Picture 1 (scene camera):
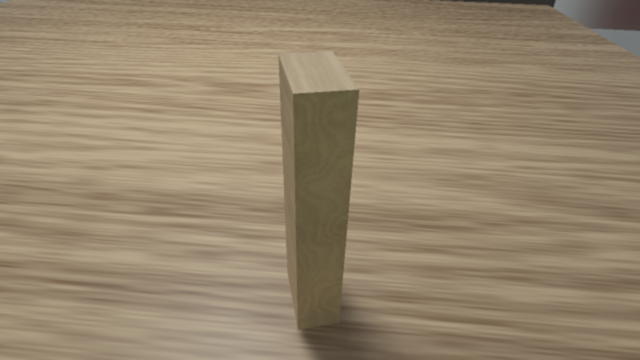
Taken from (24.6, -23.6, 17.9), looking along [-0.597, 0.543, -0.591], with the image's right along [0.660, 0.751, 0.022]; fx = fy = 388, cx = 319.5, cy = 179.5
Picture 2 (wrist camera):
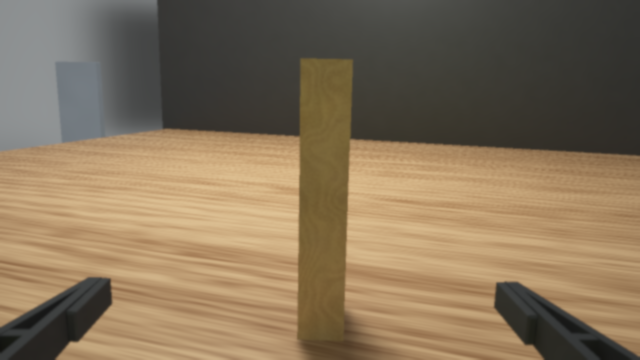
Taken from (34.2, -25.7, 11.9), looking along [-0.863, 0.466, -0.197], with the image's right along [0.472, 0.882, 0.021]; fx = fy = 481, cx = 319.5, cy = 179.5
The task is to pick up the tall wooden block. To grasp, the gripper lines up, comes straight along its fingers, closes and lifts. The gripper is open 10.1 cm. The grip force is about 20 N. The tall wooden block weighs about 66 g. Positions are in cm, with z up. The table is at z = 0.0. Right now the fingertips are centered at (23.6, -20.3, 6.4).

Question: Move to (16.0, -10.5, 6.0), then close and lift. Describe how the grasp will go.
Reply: A finger hits the tall wooden block on the way in.
